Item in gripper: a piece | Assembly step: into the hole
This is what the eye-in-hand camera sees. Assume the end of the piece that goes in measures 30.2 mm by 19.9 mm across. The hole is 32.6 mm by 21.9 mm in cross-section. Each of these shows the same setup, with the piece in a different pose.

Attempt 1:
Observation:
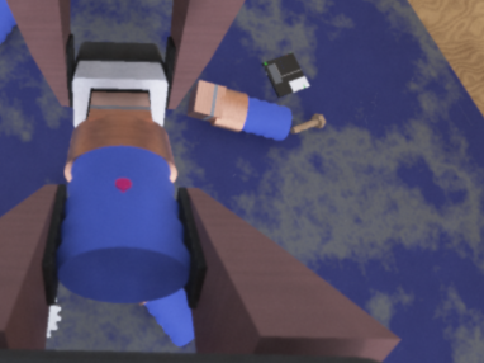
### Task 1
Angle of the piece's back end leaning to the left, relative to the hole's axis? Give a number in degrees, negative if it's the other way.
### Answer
0
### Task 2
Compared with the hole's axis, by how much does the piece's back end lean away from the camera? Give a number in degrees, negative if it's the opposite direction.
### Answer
0
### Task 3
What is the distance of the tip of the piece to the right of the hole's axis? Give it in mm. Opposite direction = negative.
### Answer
0
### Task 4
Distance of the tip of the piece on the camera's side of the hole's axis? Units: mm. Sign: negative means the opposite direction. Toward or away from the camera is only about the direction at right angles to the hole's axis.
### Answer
0
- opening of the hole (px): (119, 111)

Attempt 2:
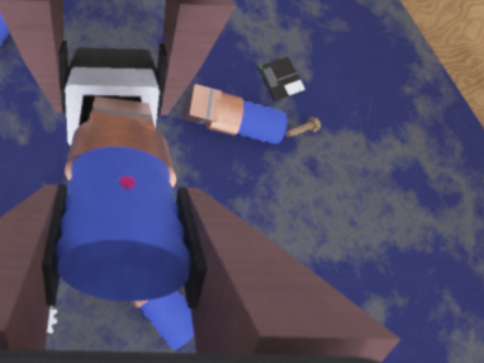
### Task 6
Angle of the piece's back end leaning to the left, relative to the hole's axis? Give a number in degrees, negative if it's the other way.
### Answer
0
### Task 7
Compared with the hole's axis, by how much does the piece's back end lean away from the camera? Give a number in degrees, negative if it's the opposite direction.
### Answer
-3
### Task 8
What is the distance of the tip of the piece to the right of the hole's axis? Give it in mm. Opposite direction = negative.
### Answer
4
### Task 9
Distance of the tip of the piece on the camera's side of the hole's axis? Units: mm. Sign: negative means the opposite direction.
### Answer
0
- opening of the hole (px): (111, 118)

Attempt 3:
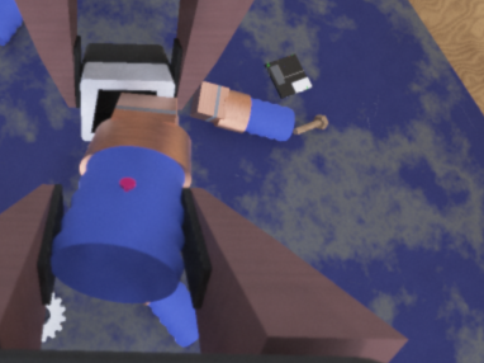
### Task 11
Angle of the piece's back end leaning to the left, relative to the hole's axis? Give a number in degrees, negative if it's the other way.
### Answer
9
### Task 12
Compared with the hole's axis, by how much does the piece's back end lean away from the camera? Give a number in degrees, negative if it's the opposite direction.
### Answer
-2
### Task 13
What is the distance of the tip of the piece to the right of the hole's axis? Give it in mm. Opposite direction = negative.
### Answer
9
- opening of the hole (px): (126, 112)

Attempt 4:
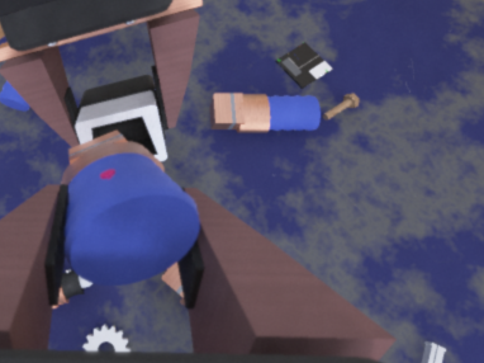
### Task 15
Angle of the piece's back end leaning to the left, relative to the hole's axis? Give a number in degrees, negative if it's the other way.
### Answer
-8
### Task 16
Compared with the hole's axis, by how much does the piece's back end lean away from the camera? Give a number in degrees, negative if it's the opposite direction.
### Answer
-15
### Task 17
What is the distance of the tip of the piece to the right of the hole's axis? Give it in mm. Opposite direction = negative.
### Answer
-10
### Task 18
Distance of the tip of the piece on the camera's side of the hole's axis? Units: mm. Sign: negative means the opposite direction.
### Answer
-4
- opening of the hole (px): (121, 142)

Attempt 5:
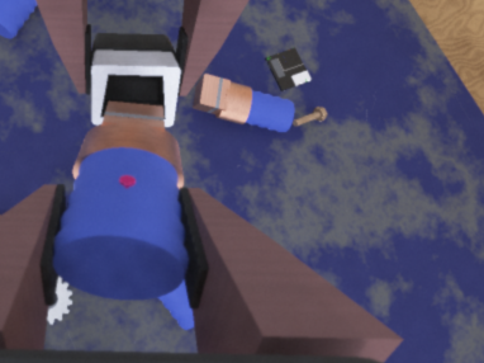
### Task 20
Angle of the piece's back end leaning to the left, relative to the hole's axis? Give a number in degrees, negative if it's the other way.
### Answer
4
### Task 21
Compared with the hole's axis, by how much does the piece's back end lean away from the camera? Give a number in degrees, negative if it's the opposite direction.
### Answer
-5
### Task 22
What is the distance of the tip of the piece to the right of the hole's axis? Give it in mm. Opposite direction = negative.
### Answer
-2
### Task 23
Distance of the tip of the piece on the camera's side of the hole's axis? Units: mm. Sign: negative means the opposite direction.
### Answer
-6
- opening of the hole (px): (134, 97)

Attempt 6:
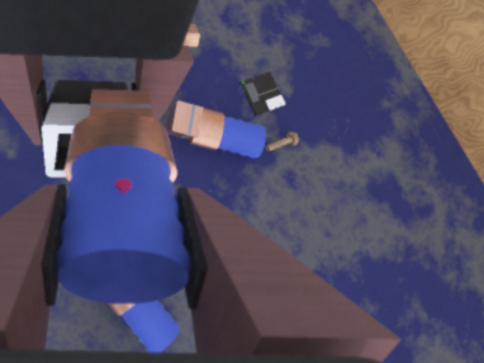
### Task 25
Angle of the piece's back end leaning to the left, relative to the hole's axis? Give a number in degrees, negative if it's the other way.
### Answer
0
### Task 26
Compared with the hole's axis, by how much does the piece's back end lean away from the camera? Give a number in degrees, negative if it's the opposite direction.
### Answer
0
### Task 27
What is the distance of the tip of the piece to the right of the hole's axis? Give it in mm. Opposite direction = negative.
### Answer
15
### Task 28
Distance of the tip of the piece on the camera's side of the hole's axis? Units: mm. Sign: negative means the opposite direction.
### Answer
26
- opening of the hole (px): (85, 153)
